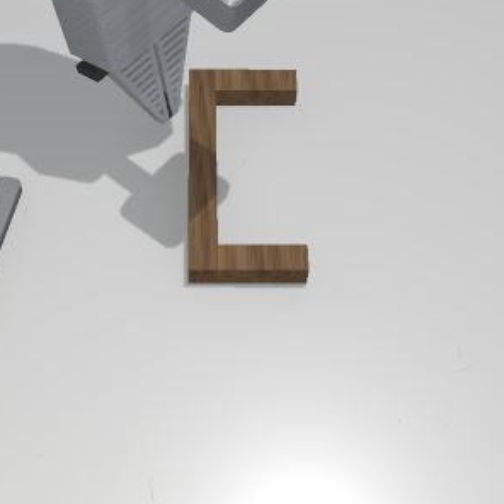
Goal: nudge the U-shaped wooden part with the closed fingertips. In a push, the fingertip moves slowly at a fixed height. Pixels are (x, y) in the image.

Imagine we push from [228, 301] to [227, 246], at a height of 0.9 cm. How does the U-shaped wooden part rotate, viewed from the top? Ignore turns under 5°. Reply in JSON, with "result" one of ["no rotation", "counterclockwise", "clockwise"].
{"result": "no rotation"}
